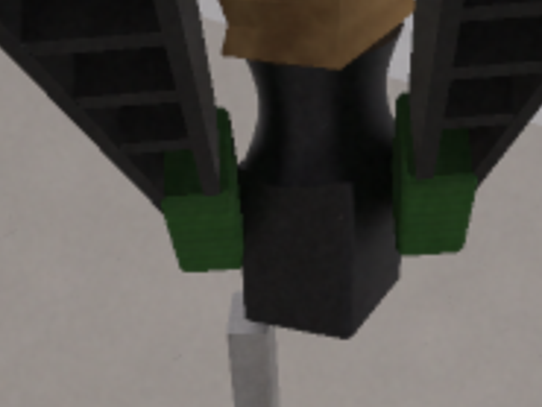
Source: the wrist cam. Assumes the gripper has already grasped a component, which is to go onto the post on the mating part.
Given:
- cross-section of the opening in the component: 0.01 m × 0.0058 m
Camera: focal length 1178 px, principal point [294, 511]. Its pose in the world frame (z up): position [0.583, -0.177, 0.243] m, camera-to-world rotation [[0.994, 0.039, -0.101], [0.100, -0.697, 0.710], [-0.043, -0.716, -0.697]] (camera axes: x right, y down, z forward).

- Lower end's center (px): [324, 298]
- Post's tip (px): [250, 312]
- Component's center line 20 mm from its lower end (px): [323, 137]
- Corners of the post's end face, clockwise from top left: [233, 291], [273, 291], [267, 334], [225, 334]
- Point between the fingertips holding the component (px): [318, 222]
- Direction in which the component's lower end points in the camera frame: [0.02, 0.80, 0.61]
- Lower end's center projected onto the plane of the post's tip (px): [324, 307]

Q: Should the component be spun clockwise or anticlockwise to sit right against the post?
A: anticlockwise

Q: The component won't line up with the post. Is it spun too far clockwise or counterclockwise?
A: It's spun 20° too far clockwise.

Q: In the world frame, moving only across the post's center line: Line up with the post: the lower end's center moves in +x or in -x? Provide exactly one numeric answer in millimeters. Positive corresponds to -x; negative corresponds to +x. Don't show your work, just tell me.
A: 9

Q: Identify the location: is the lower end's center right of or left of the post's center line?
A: Right

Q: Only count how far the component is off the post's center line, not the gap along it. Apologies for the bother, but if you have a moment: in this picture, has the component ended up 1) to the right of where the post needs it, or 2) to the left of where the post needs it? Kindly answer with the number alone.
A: 1

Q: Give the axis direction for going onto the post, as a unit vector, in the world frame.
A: [0.00, 0.00, -1.00]

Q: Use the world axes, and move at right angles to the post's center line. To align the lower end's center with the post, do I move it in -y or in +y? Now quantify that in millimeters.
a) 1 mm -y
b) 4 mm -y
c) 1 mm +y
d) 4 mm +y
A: a

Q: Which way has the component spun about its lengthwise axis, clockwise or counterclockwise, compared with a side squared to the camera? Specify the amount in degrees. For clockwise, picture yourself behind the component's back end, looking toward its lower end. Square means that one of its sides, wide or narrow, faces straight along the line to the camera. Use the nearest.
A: 23° clockwise

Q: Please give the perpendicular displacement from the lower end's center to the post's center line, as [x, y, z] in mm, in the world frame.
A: [-9.1, -1.3, 0.0]

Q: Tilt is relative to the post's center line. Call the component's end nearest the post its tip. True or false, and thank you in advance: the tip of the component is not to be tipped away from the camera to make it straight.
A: False

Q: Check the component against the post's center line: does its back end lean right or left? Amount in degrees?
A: 2° right

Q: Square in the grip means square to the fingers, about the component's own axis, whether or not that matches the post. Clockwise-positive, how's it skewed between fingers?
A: +25°

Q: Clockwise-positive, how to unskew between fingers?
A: -25°
